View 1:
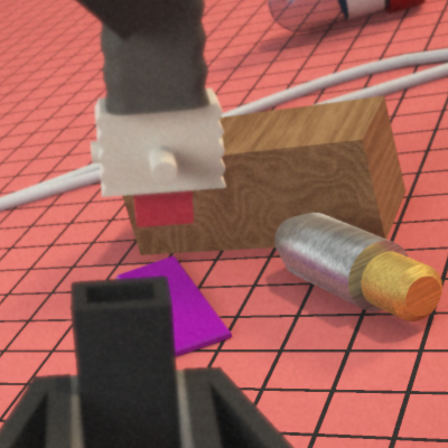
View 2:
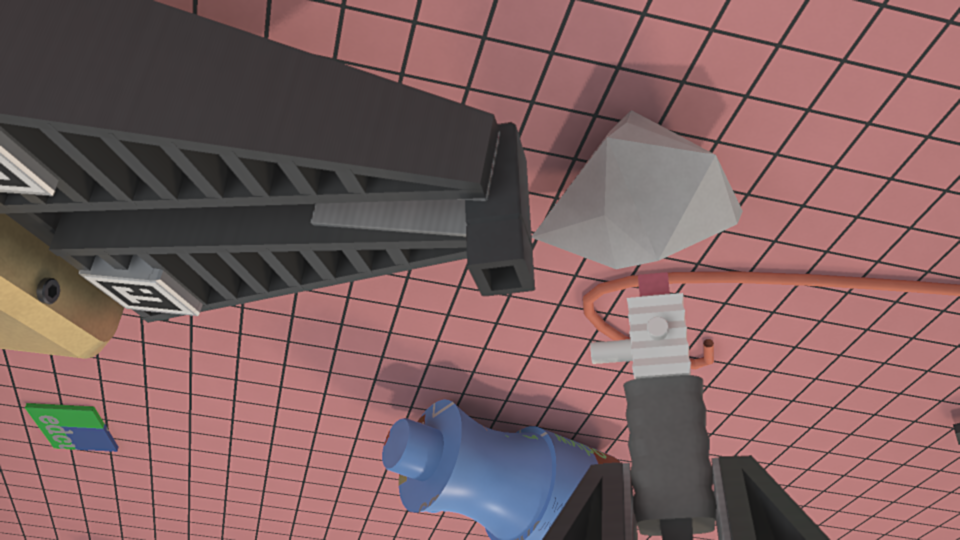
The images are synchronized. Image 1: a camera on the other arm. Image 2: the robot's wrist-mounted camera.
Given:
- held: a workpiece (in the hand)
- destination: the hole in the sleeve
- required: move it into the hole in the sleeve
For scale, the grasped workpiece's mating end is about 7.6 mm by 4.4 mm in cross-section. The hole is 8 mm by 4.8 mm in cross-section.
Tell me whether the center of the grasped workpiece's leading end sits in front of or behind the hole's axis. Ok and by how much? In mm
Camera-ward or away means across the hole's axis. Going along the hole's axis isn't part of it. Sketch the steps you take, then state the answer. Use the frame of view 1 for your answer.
View 1: tip at (164, 219), hole at (120, 293)
View 2: tip at (653, 283), hole at (502, 278)
Let g be the gap along the axis, d the offset away from view 1's camera, and s the offset to the right in view 1
s ≈ 6.2 mm
In view 1 it looks 9.6 mm out along the axis: 0.91 g + 0.41 d - 0.01 s = 9.6
In view 2 it looks 22.8 mm across the axis (right is positive): 0.99 d + 0.13 s = 22.8
Solving: g = 0.6 mm, d = 22.2 mm
=> Behind, 22.2 mm
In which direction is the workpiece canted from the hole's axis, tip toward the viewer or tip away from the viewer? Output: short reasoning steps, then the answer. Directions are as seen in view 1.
If it were straight, the workpiece would be seen about 69° from end-on
It's seen about 68° from end-on
Its rear end leans 69 - 68 = 1° toward the viewer, so its tip points away from the viewer
=> Away
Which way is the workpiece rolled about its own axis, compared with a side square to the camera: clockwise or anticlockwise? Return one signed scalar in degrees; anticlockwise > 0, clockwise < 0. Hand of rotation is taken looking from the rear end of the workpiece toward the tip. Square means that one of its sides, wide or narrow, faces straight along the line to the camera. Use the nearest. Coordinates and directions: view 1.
3
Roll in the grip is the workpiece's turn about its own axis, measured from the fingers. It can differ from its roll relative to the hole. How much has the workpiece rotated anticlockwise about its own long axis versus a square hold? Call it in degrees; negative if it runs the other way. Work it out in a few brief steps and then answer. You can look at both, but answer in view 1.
Across its tip, its midline runs from (136, 221) to (192, 217)
Square in the fingers, that would run from (136, 221) to (192, 217)
So it's rolled about 0°
=> 0
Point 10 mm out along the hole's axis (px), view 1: (113, 214)
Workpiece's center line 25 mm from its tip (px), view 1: (152, 41)
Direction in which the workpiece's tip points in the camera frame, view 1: [0.13, 0.94, 0.32]
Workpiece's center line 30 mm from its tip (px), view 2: (672, 481)
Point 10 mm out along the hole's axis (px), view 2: (505, 341)
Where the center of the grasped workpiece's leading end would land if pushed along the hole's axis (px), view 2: (653, 279)
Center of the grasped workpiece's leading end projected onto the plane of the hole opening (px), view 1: (164, 223)
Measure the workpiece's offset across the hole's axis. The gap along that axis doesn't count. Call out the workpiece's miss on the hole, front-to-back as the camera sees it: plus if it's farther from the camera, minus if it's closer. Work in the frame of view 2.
+5.2 mm
